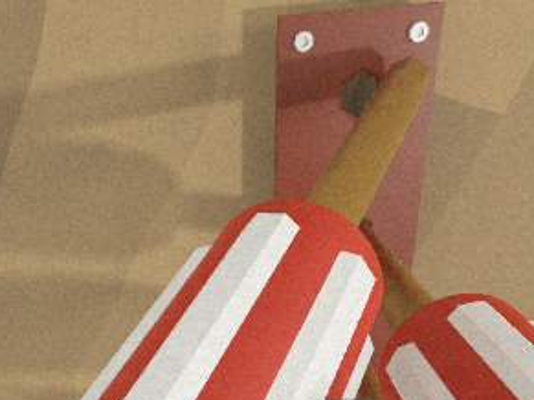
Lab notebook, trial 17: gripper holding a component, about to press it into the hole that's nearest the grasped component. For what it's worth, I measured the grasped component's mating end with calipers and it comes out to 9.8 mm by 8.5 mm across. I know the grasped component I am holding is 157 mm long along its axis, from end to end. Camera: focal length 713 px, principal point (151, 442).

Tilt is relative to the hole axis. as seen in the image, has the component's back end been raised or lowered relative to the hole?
it's been lowered.
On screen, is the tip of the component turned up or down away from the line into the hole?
up
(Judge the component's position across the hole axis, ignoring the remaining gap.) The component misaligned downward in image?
No
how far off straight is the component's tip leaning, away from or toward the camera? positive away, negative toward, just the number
+19.9°
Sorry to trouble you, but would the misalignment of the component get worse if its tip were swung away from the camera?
Yes
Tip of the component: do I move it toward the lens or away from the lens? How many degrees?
Toward the lens, 19.9°
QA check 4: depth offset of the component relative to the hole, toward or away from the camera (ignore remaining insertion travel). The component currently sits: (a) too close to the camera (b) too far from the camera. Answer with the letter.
b
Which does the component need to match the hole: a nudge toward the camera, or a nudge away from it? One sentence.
It needs a nudge toward the camera.
